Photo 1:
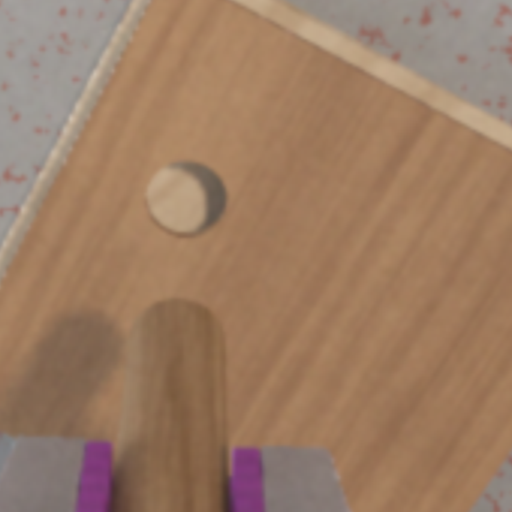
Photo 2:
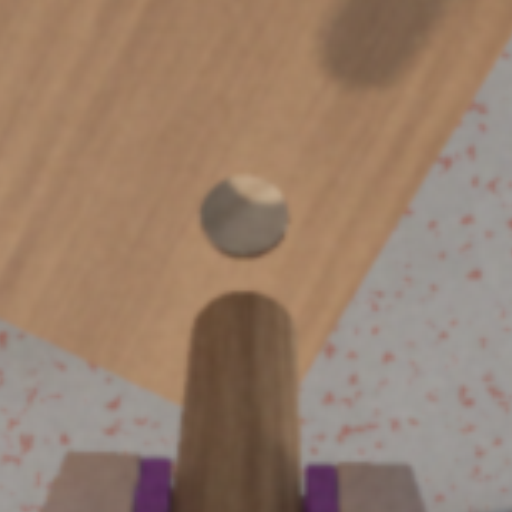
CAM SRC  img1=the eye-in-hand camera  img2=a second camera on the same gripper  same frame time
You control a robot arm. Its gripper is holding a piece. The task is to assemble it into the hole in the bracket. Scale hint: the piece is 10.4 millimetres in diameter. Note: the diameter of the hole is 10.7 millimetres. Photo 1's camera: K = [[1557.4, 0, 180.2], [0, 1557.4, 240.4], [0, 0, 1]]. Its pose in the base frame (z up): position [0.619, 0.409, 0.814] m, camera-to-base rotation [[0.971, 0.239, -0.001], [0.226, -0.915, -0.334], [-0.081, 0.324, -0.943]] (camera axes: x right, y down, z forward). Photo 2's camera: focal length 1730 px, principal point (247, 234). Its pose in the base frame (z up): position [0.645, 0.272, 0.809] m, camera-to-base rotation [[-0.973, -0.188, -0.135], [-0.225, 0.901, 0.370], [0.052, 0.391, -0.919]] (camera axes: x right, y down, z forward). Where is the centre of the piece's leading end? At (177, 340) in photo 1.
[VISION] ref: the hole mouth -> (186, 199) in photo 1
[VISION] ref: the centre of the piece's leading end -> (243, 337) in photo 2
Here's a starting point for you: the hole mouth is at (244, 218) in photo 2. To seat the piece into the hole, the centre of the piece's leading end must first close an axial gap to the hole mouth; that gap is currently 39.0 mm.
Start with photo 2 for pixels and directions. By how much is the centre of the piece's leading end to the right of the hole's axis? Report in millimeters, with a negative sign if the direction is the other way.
0.5
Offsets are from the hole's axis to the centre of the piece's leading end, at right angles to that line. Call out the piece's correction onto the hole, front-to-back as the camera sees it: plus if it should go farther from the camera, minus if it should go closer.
+2.2 mm
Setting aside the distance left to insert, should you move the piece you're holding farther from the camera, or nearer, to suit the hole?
Farther
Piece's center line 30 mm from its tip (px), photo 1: (171, 480)
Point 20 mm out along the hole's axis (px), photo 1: (185, 256)
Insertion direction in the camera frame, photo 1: [0.01, -0.36, 0.93]
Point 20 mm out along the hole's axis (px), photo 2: (241, 283)
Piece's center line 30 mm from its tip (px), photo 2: (237, 492)
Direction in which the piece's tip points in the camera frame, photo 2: [0.01, -0.36, 0.93]
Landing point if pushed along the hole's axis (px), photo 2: (249, 200)
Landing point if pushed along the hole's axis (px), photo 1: (182, 215)
